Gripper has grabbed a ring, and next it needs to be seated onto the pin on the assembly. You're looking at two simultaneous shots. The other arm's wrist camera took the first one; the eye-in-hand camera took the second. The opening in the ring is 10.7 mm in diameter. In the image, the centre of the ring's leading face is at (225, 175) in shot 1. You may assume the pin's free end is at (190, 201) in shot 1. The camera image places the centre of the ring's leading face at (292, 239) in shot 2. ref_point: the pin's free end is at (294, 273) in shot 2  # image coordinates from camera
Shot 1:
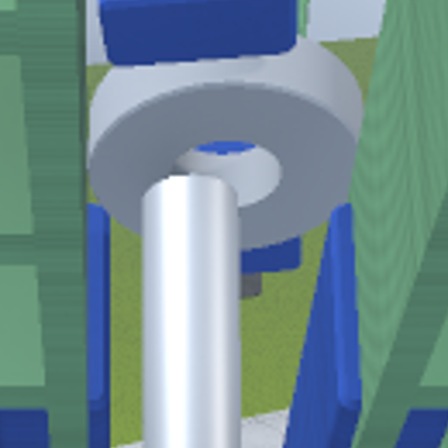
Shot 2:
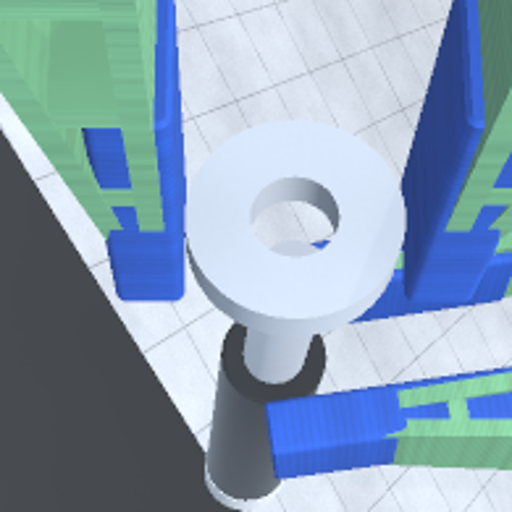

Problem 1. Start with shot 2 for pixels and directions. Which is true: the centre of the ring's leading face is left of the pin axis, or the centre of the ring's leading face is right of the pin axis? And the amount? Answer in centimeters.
Left, 0.1 cm
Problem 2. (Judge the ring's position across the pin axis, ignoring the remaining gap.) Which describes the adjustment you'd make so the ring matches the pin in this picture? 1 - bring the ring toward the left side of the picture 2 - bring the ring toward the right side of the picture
2
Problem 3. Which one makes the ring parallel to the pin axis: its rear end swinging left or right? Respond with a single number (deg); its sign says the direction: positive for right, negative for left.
2.8
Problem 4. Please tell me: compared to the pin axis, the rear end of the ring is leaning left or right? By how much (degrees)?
Left, 2.8°
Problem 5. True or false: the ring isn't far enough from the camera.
False
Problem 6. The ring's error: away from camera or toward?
Away from the camera.
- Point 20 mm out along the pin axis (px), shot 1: (188, 14)
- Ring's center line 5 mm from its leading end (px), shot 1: (225, 130)
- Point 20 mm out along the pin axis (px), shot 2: (313, 198)
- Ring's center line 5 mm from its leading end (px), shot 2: (294, 220)
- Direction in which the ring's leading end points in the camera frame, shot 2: [0.03, 0.27, 0.96]
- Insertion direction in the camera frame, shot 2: [-0.02, 0.27, 0.96]
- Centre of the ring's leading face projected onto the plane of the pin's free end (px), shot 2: (289, 248)
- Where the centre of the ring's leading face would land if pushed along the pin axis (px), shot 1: (225, 202)
